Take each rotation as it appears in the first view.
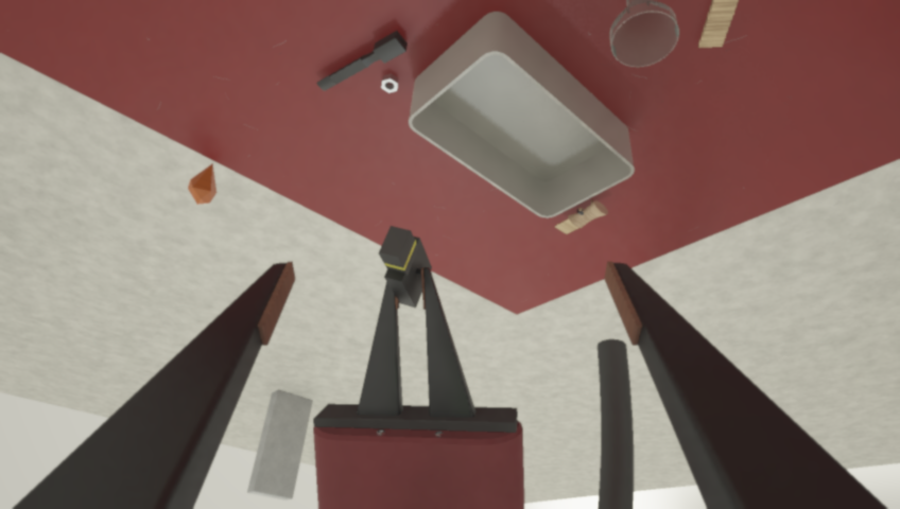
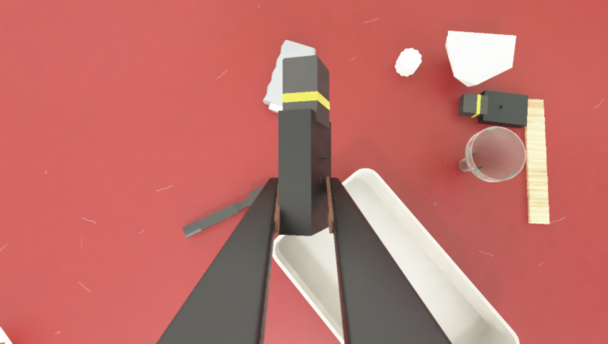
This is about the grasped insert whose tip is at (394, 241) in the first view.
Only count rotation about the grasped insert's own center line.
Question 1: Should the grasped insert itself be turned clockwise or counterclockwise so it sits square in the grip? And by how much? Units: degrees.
counterclockwise, 17 deg
